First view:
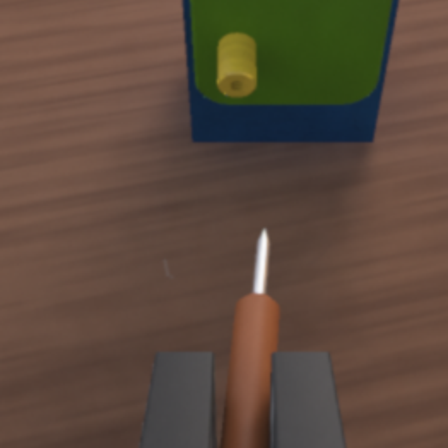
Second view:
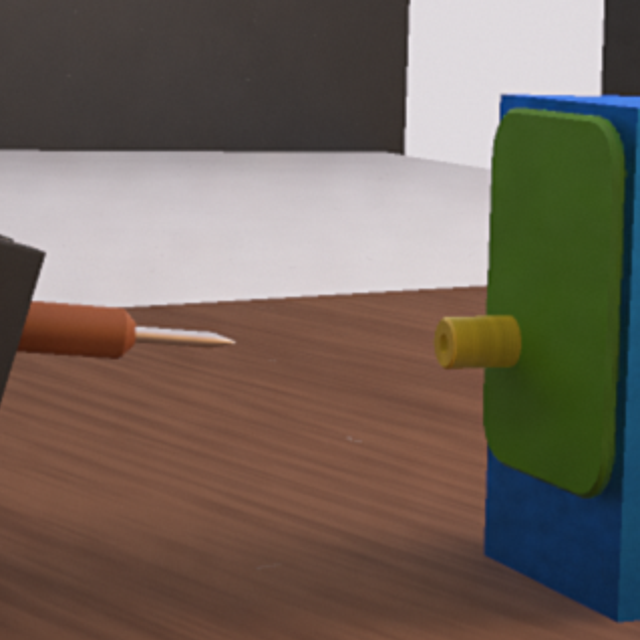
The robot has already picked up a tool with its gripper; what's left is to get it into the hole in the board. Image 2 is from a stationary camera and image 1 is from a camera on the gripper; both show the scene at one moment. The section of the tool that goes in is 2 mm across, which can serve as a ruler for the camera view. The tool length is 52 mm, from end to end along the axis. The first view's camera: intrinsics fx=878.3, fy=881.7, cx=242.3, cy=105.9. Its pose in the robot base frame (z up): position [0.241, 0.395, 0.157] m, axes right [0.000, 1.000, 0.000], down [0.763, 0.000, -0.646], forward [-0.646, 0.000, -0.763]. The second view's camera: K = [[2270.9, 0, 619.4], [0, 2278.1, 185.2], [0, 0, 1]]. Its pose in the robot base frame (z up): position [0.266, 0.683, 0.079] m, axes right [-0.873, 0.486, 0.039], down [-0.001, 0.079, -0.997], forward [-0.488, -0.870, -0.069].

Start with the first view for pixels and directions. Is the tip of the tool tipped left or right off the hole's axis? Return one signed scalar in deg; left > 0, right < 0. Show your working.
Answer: Tip at (264, 228)
30 mm back along its center line: (249, 401)
If it were straight, that would be at (268, 410)
The difference has a component of 19.0 px left
At about 7.15 px/mm, that's 19.0 / 7.15 = 2.7 mm
Its tail end leans asin(2.7 / 30) = 5° that way, so its tip points right
Answer: -5
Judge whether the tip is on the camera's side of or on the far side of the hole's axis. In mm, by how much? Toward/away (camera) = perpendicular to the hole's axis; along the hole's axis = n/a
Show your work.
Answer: The first view: tip at (264, 228), hole at (236, 85)
The second view: tip at (233, 342), hole at (443, 343)
Let g be the gap along the axis, d the offset away from the first view's camera, and s the offset to the right in the first view
s ≈ 4.7 mm
In the first view it looks 23.1 mm out along the axis: 0.75 g + 0.66 d - 0.01 s = 23.1
In the second view it looks -1.2 mm across the axis (down is positive): 0.99 d + 0.14 s = -1.2
Solving: g = 32.5 mm, d = -1.9 mm
Answer: Camera's side, 1.9 mm
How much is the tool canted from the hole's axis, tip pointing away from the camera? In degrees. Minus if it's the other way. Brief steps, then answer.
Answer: If it were straight, the tool would be seen about 58° from end-on
It's seen about 52° from end-on
Its tail end leans 58 - 52 = 6° towards the camera, so its tip points away from the camera
Answer: 6
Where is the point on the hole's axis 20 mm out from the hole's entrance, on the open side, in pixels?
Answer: (236, 172)
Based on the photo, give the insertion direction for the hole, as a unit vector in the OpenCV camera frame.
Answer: [0.00, -0.76, 0.65]
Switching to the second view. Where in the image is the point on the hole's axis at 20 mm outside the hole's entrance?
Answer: (310, 348)
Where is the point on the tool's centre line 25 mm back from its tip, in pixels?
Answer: (42, 327)
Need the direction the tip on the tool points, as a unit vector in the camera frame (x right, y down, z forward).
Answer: [0.91, 0.10, 0.41]
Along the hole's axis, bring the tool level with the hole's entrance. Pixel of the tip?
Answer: (458, 334)
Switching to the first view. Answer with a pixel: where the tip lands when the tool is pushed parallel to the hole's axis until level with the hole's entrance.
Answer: (261, 79)
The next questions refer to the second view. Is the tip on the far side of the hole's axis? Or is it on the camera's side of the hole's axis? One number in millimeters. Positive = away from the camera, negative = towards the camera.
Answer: -4.9
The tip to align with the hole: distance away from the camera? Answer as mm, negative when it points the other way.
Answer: 4.9
